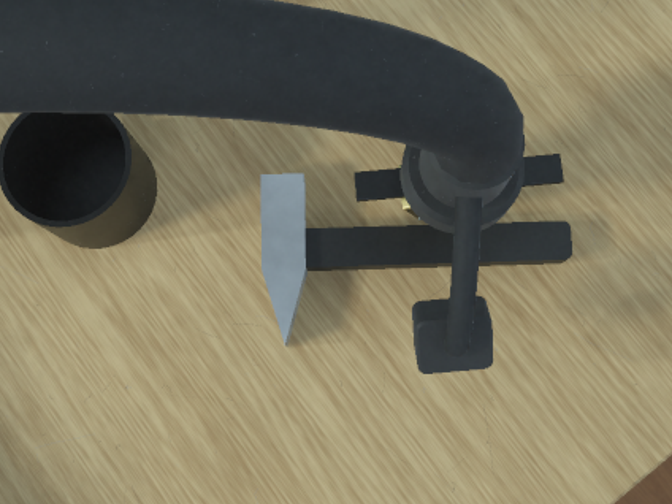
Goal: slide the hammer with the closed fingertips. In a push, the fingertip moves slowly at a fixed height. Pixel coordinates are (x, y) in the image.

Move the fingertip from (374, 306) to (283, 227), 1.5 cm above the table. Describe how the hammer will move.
It slides, and turns counterclockwise by about 20° (seen from above).
